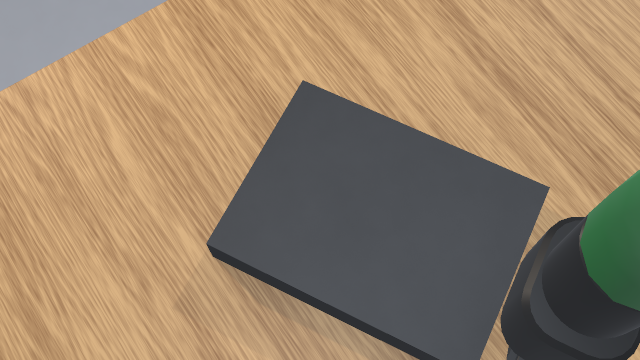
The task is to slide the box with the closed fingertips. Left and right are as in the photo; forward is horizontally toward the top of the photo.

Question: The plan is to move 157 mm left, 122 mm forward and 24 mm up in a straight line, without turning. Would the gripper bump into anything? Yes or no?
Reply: Yes
